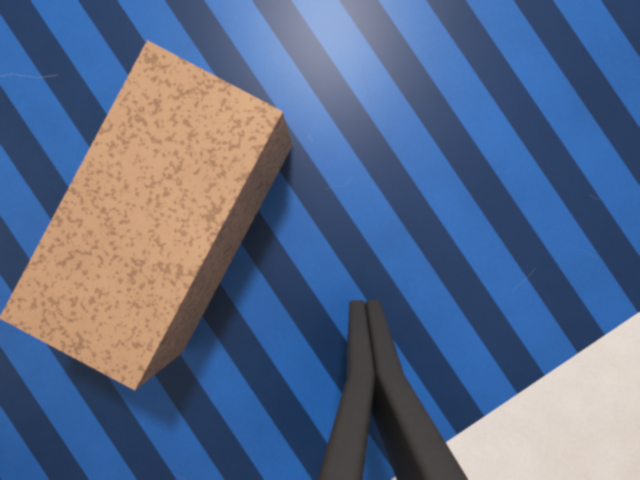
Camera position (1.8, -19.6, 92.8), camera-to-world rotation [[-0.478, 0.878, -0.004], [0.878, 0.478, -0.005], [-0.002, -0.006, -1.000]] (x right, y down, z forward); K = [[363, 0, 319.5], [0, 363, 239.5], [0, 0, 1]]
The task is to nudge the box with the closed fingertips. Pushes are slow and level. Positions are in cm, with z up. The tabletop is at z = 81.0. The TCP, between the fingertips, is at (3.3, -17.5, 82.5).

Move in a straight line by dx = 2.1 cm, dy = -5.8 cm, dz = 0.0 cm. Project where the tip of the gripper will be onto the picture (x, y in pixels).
(148, 290)

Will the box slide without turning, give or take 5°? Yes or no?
No
